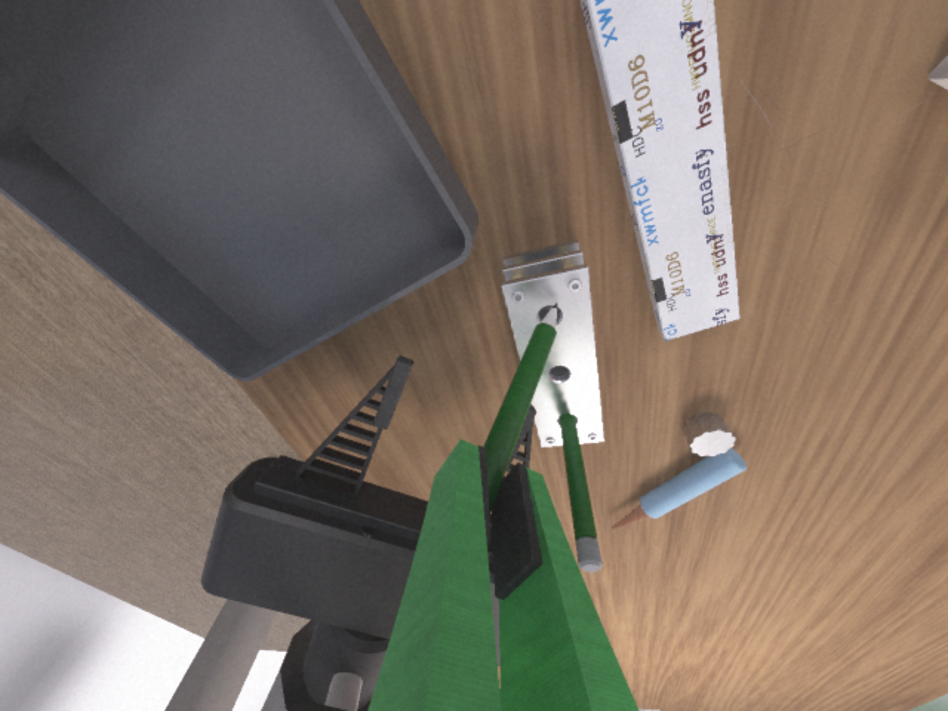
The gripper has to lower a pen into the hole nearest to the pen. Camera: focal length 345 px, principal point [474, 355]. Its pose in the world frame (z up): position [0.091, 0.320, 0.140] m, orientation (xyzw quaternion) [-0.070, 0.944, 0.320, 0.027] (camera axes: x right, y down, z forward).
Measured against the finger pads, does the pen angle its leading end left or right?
Right
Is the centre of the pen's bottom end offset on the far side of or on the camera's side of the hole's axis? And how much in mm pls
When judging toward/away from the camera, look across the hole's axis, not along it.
6 mm to the camera's side
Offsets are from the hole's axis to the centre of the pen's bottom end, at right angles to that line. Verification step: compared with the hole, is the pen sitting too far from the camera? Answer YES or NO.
NO
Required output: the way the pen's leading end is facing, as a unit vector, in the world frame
[-0.28, -0.25, -0.93]
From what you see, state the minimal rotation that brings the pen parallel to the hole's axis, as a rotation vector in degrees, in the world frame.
[15, -16, 0]
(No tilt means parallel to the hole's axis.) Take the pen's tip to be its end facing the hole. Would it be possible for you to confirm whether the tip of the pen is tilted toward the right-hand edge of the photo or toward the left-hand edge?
It is tilted toward the right-hand edge.
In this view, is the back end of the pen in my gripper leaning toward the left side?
Yes
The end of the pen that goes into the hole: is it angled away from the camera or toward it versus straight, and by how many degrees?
Toward the camera, 7.5°
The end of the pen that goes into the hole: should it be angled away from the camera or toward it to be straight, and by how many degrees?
Away from the camera, 7.5°
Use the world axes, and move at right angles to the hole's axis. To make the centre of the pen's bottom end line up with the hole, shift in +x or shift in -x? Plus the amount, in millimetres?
1 mm +x
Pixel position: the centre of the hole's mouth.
[549, 316]
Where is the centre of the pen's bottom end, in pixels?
[556, 303]
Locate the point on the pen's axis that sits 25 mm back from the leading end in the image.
[538, 349]
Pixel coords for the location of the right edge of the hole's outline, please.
[560, 314]
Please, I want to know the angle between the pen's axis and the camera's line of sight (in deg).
41.0
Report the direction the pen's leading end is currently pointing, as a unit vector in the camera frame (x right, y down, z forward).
[0.39, -0.71, 0.58]
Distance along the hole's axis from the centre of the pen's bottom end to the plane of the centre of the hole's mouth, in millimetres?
2 mm
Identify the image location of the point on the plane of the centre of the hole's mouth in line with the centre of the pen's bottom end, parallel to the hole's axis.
[556, 301]
